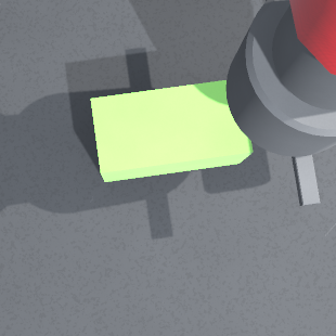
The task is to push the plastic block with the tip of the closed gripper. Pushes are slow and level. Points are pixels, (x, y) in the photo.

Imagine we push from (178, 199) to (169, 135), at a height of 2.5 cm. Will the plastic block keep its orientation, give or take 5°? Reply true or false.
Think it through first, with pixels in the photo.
In the photo, it goes mostly up.
The center of mass is at (169, 133).
The push's line passes through the center of mass.
Pushing up, through the center of mass, slides it with almost no turn.
Answer: true
